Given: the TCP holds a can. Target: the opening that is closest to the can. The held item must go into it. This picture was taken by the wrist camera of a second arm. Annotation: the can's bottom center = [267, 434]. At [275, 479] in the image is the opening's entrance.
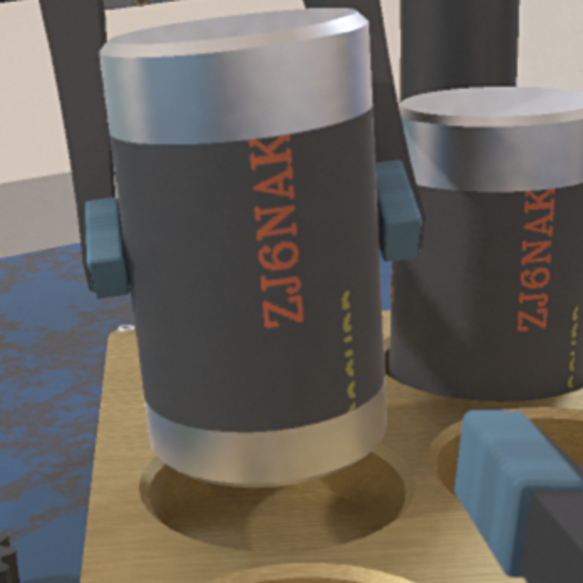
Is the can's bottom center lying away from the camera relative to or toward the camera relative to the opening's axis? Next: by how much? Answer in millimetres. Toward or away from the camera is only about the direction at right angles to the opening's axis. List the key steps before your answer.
Bottom at [267, 434], opening at [275, 479]
Gap along the axis ≈ 10.7 mm
Pushed straight in, it lands at [268, 477]
Its miss has a component of 1.8 px away from the camera
Scale that way ≈ 2.1 px/mm
Offset = 1.8 / 2.1 = 0.9 mm
Answer: Away, 0.9 mm
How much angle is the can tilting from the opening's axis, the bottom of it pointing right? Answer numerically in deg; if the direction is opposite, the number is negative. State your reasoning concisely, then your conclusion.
Bottom at [267, 434]
50 mm back along its center line: [247, 215]
If it were straight, that would be at [261, 214]
The difference has a component of 13.2 px left
At about 4.89 px/mm, that's 13.2 / 4.89 = 2.7 mm
Its top leans asin(2.7 / 50) = 3° that way, so its bottom points right
Answer: +3
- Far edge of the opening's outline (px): [273, 425]
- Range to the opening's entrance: 24.9 cm
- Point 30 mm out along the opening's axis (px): [271, 354]
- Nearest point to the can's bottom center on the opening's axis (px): [273, 436]
